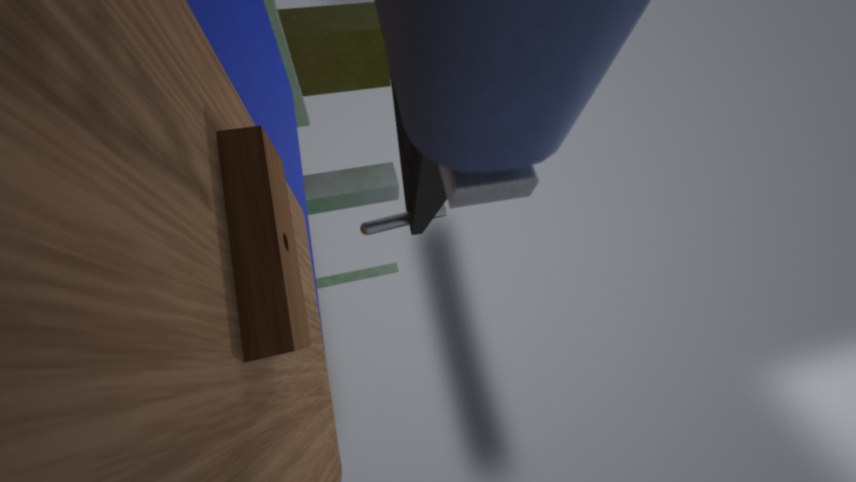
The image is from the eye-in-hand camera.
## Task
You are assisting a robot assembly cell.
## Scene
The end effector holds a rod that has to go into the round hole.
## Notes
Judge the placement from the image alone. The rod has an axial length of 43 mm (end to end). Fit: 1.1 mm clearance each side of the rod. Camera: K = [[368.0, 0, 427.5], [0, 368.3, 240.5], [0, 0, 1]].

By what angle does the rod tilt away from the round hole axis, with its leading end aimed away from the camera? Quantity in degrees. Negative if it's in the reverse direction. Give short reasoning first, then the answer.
If it were straight, the rod would be seen about 90° from end-on
It's seen about 94° from end-on
Its rear end leans 94 - 90 = 4° away from the camera, so its leading end points toward the camera
Final answer: -4

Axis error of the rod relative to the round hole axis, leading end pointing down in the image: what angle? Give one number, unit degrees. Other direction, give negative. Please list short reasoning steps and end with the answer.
Leading end at (360, 230)
30 mm back along its center line: (419, 215)
If it were straight, that would be at (421, 219)
The difference has a component of 3.8 px up in the image
At about 2.03 px/mm, that's 3.8 / 2.03 = 1.9 mm
Its rear end leans asin(1.9 / 30) = 4° that way, so its leading end points down in the image
Final answer: 4

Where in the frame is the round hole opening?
(285, 242)

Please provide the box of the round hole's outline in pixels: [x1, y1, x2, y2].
[283, 232, 288, 251]

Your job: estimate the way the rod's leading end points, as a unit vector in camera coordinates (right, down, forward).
[-0.94, 0.25, -0.23]

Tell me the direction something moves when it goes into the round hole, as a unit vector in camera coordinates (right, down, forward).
[-0.97, 0.19, -0.17]

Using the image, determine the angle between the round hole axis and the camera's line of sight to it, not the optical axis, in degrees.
79

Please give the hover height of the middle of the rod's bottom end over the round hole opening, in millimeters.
34.4

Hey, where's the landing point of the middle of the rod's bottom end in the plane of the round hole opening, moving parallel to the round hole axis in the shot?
(286, 243)
